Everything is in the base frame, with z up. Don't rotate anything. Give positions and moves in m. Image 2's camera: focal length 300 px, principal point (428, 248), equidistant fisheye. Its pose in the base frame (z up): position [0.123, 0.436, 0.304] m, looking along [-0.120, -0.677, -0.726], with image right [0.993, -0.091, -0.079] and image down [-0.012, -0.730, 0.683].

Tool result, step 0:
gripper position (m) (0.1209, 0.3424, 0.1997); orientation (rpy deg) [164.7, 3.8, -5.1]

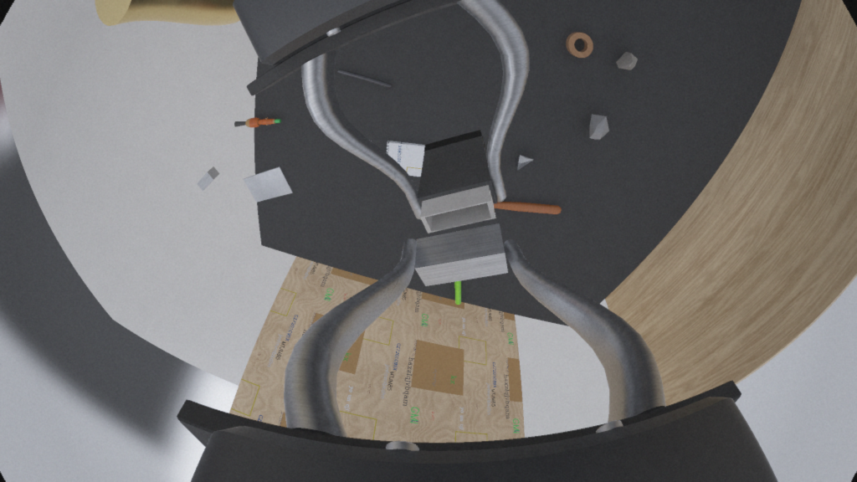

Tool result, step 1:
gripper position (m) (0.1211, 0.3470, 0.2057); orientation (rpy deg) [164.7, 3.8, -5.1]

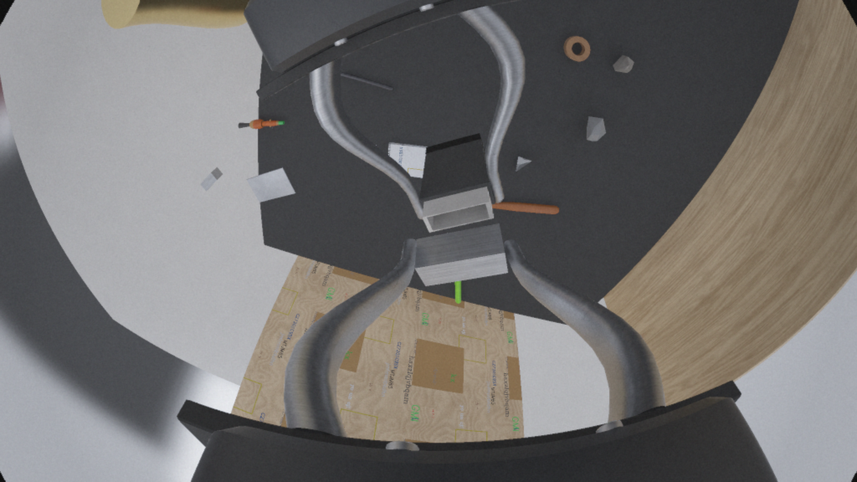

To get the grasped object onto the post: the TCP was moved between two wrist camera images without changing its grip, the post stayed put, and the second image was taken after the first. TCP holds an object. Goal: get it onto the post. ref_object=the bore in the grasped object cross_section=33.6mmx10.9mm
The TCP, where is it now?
(0.1211, 0.3470, 0.2057)
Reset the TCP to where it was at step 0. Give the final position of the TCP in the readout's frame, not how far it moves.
(0.1209, 0.3424, 0.1997)
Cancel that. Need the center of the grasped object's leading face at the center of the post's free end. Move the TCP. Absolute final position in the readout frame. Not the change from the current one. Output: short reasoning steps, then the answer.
Now at (0.1211, 0.3470, 0.2057)
Move by (-0.0011, 0.0032, -0.0136)
x: 0.1211 - 0.0011 = 0.1200
y: 0.3470 + 0.0032 = 0.3502
z: 0.2057 - 0.0136 = 0.1921
So: (0.1200, 0.3502, 0.1921)
